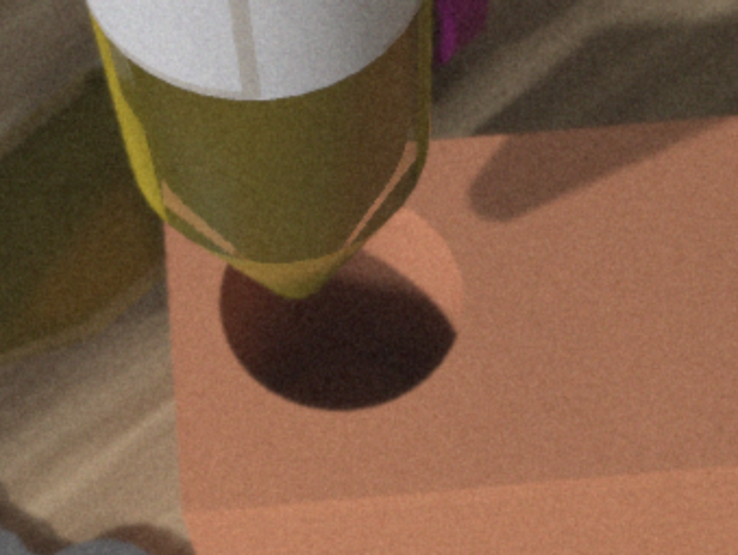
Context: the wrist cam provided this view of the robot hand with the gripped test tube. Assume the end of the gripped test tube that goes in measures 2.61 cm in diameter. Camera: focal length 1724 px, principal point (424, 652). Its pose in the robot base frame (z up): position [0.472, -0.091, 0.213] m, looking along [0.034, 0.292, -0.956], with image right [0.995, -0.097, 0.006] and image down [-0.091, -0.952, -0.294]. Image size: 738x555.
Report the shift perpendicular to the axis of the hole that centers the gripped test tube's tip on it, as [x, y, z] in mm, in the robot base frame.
[4.2, 4.8, 0.0]
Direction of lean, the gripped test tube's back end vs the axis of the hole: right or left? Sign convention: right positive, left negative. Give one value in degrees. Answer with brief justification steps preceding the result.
Tip at (296, 269)
30 mm back along its center line: (273, 82)
If it were straight, that would be at (272, 84)
The difference has a component of 0.4 px right
At about 12.18 px/mm, that's 0.4 / 12.18 = 0.0 mm
Its back end leans asin(0.0 / 30) = 0° that way
Final answer: 0
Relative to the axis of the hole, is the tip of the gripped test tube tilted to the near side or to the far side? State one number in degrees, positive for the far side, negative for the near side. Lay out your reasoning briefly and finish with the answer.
If it were straight, the gripped test tube would be seen about 30° from end-on
It's seen about 30° from end-on
Its back end leans 30 - 30 = 0°
Final answer: 0
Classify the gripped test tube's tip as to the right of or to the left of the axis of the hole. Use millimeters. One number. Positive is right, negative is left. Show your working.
Tip at (296, 269), hole at (341, 299)
Gap along the axis ≈ 15.7 mm
Pushed straight in, it lands at (306, 342)
Its miss has a component of 39.6 px left
Scale that way ≈ 9.27 px/mm
Offset = 39.6 / 9.27 = 4.3 mm
Final answer: -4.3
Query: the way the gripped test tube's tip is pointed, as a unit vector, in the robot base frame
[0.00, -0.01, -1.00]
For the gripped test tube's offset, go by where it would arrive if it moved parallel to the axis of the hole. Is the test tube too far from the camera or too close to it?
Too close to the camera, by 4.8 mm.
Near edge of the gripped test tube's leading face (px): (299, 298)
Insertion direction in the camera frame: [-0.01, 0.29, 0.96]
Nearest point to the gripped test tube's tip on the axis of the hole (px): (335, 222)
